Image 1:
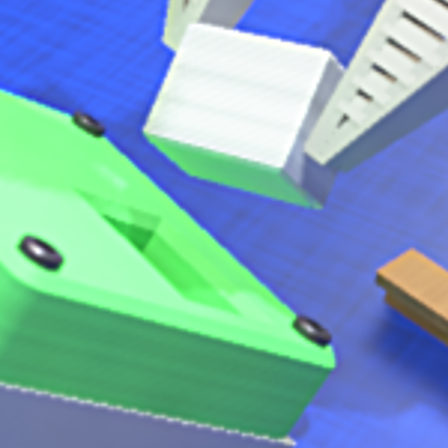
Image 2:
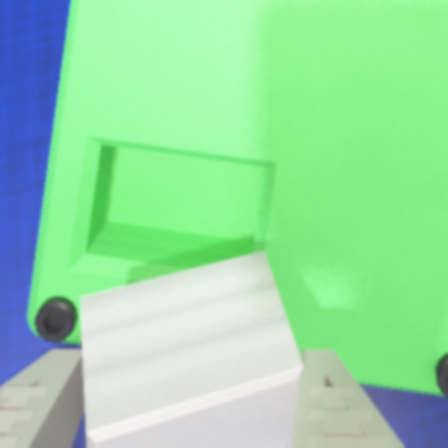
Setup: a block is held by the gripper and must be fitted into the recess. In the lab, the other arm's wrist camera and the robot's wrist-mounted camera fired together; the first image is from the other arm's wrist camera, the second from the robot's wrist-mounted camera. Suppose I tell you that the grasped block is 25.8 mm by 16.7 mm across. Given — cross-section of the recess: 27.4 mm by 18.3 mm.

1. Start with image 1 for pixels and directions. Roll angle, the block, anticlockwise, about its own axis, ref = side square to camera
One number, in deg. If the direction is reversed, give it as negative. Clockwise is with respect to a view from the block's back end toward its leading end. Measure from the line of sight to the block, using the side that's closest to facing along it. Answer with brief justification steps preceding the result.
Across its leading end, its midline runs from (168, 157) to (296, 192)
Square to the camera, that would run from (160, 144) to (302, 204)
So it's rolled about 32° clockwise
Final answer: -32
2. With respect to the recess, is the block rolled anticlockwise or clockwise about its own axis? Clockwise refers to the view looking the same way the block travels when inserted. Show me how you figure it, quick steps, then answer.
Across its leading end, its midline runs from (168, 157) to (296, 192)
Matched to the recess, that would run from (173, 161) to (292, 187)
So it's rolled about 8° anticlockwise
Final answer: anticlockwise
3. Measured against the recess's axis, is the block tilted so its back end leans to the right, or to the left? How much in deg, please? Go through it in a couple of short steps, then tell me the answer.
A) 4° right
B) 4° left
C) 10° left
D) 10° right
Leading end at (231, 174)
20 mm back along its center line: (279, 60)
If it were straight, that would be at (301, 66)
The difference has a component of 21.8 px to the left
At about 6.42 px/mm, that's 21.8 / 6.42 = 3.4 mm
Its back end leans asin(3.4 / 20) = 10° that way, so its leading end points to the right
Final answer: C
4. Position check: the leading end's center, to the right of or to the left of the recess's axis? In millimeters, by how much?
right, 0.6 mm
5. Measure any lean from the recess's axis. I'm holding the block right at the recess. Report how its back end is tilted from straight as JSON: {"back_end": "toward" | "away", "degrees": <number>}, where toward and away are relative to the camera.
{"back_end": "away", "degrees": 23}
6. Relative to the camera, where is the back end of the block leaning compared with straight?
Away from the camera
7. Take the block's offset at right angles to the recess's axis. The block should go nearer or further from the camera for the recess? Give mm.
Nearer, 7.7 mm.
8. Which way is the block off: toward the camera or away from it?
Away from the camera, 7.7 mm.
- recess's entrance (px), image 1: (173, 255)
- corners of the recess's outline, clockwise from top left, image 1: (86, 196), (162, 221), (262, 316), (186, 294)
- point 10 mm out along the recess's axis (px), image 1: (208, 202)
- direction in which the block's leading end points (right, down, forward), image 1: [-0.39, 0.91, -0.15]
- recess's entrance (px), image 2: (172, 216)
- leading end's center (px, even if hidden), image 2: (175, 316)
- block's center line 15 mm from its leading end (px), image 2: (193, 415)
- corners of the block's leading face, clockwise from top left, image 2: (86, 295), (257, 252), (255, 335), (89, 383)
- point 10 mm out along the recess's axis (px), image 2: (157, 252)
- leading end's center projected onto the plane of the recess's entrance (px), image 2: (194, 258)
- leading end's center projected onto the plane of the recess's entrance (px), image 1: (182, 248)
